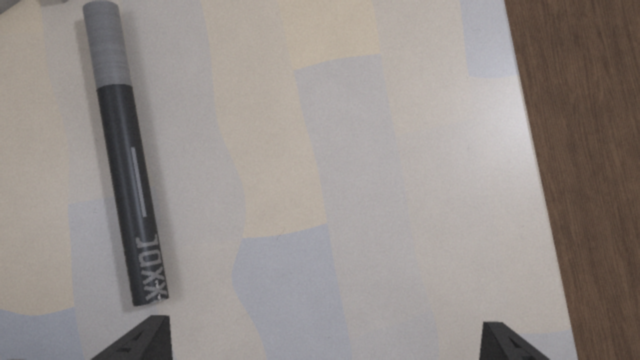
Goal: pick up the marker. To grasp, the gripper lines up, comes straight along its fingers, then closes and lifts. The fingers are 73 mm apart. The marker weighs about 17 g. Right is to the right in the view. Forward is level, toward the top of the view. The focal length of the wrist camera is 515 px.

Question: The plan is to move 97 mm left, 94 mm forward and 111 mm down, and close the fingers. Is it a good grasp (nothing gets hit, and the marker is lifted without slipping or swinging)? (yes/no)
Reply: yes

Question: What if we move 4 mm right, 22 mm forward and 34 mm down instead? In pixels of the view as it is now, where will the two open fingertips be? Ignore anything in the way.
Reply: (220, 241) and (458, 245)

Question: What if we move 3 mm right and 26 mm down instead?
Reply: (210, 320) and (465, 325)

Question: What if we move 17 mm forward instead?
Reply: (173, 271) and (478, 276)

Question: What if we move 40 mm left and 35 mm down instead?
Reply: (77, 314) and (315, 319)

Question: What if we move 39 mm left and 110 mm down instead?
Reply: (159, 284) and (321, 287)
